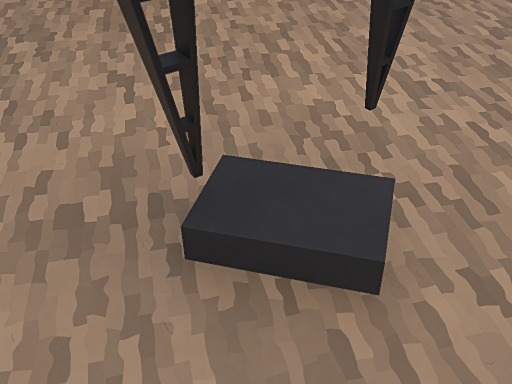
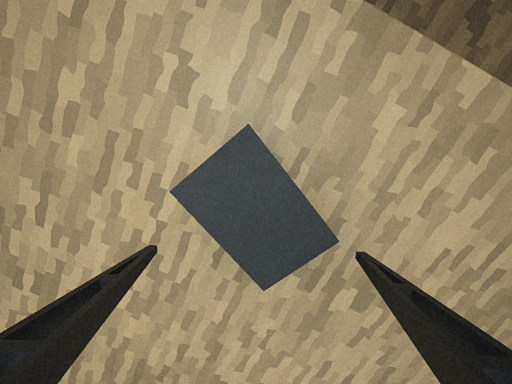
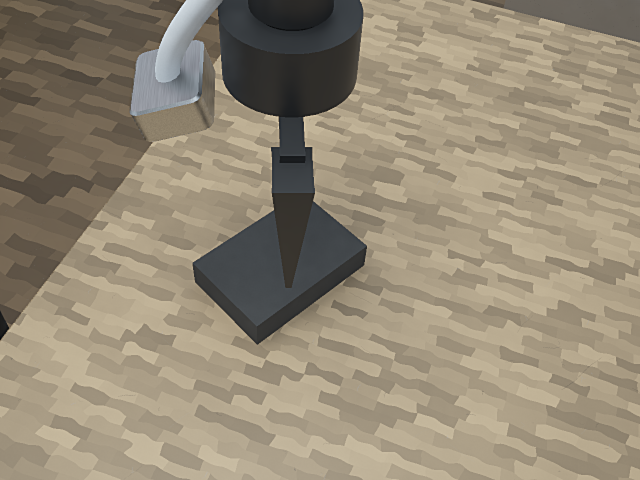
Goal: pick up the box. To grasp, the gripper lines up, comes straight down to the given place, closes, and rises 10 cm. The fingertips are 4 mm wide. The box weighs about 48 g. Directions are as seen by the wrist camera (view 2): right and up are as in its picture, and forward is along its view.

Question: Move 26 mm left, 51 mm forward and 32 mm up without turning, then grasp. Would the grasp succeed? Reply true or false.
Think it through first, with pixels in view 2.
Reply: Open fingertips: (154, 191) and (291, 195)
Their height above the table: 7 mm
Way in: a finger hits the box at (295, 199).
Answer: false

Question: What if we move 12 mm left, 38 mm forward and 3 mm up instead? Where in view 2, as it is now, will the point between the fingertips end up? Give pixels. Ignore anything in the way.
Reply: (240, 232)

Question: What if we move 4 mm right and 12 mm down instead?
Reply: (262, 273)

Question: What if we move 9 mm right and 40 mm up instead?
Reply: (272, 179)

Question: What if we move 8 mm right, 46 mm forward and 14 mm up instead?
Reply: (266, 216)

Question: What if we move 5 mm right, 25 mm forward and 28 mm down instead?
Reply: (263, 283)

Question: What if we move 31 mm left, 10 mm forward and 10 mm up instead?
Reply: (203, 231)
